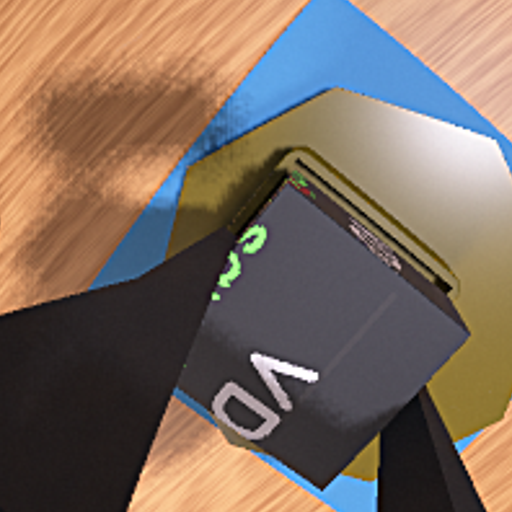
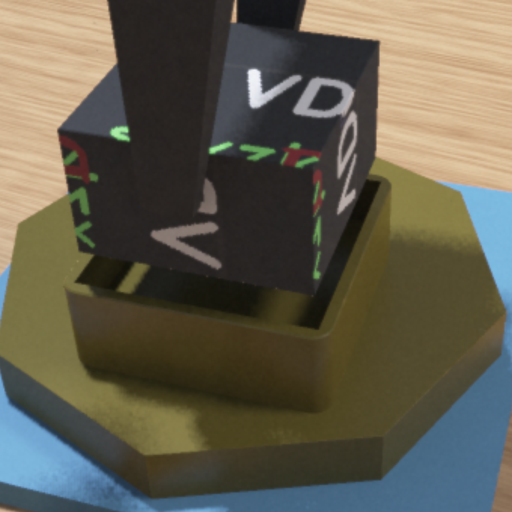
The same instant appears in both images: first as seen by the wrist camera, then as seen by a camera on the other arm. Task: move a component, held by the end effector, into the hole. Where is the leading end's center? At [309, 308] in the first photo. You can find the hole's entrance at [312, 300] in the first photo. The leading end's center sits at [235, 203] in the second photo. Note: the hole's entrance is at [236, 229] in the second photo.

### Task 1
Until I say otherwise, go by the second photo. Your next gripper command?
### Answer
It's lined up and straight, so guide it straight in.
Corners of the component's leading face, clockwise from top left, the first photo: [295, 168], [448, 296], [323, 433], [173, 321]
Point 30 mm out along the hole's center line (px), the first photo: [309, 334]
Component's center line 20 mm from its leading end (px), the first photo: [307, 332]
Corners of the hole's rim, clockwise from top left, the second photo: [170, 148], [381, 181], [318, 330], [73, 282]
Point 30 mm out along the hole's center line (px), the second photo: [229, 122]
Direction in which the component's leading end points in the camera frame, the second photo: [0.03, 0.79, 0.61]
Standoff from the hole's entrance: 8.1 mm
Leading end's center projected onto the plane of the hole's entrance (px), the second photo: [237, 230]
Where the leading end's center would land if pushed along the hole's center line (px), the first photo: [310, 300]

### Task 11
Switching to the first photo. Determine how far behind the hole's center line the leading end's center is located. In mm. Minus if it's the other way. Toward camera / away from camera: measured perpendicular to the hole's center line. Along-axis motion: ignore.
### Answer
0.1

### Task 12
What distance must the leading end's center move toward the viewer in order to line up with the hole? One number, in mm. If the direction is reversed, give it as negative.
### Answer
0.1
